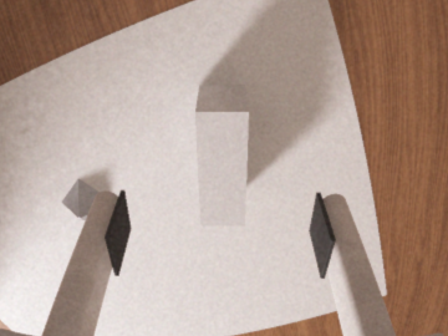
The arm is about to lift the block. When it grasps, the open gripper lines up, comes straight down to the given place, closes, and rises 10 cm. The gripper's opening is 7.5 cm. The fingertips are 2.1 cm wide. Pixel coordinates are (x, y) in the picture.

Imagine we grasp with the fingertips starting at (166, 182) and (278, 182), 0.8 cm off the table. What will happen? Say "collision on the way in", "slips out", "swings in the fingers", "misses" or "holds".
holds
